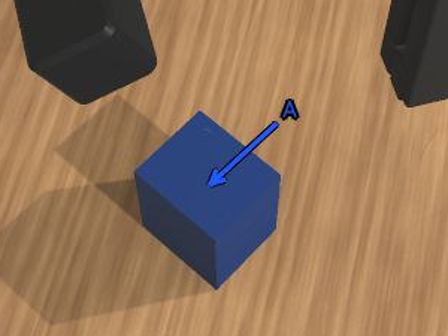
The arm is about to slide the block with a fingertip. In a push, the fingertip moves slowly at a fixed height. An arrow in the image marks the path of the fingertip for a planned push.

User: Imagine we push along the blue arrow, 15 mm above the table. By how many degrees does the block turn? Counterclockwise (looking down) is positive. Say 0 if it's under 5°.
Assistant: 15
